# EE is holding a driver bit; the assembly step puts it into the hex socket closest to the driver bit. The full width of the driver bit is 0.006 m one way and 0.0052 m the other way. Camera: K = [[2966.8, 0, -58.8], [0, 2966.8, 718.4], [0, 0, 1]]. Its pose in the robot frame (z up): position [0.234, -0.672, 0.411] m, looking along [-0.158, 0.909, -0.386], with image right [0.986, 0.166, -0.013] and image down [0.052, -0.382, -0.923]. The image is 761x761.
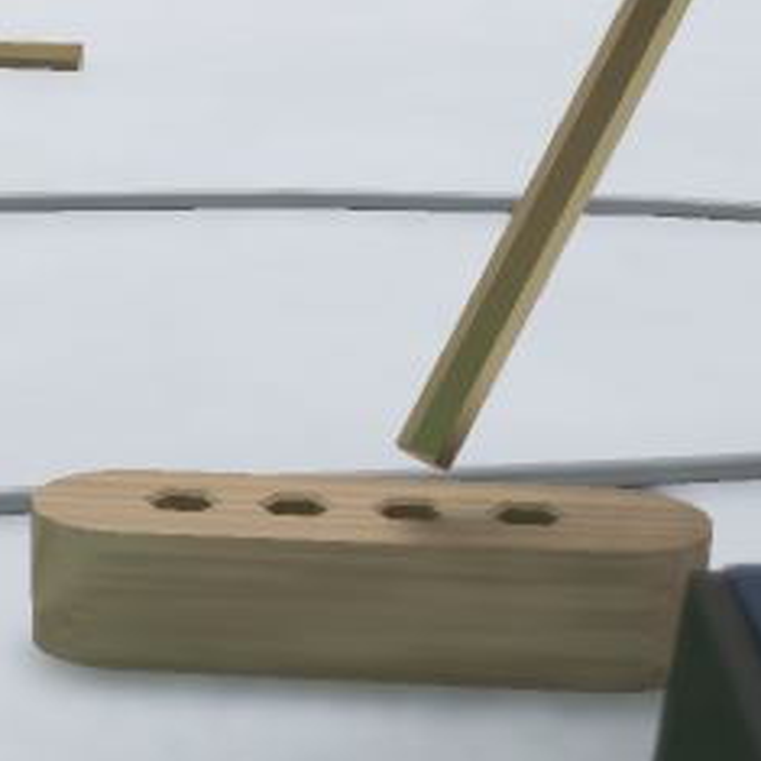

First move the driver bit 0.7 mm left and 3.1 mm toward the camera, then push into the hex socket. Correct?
No. That move goes the wrong way. Tilt the driver bit's tail end 24° left and 23° toward the camera, pivoting on its tip. Turn it 7° counterclockwise, as seen from its tail end. Move the driver bit 0.7 mm left and 3.1 mm away from the camera. Then slide it straight in.
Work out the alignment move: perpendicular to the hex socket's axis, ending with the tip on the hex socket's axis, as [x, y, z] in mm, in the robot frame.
[-0.8, 3.0, 0.0]
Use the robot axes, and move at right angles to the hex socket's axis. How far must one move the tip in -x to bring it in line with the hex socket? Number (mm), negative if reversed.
0.8
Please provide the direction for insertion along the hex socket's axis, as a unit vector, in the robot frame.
[0.00, 0.00, -1.00]
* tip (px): (421, 459)
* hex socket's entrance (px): (411, 508)
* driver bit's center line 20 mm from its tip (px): (514, 277)
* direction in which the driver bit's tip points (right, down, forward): [-0.45, 0.89, 0.05]
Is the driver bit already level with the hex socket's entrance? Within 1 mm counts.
no
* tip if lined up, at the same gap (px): (414, 449)
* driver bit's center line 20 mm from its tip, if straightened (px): (431, 260)
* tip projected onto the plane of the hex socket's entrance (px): (418, 518)
